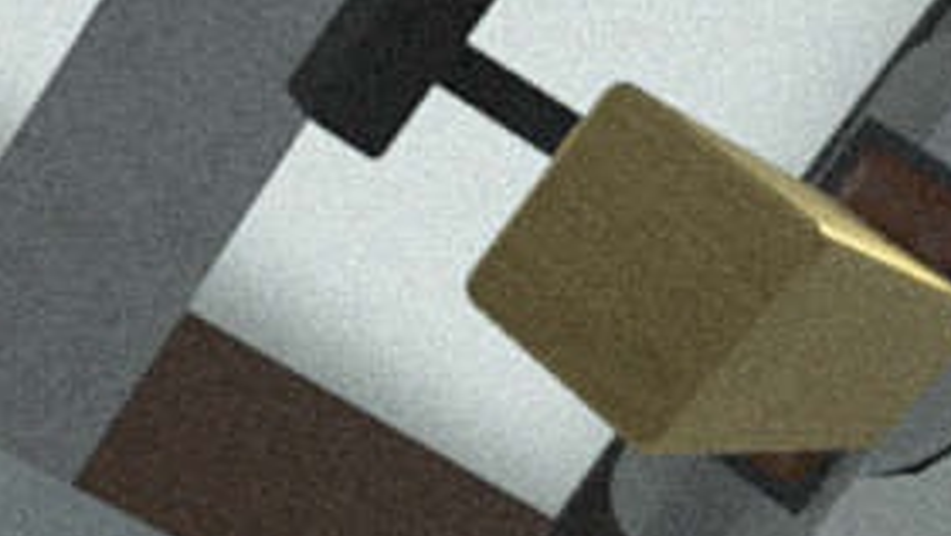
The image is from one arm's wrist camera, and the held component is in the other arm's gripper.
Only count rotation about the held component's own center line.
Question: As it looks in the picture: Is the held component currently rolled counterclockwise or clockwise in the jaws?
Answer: clockwise
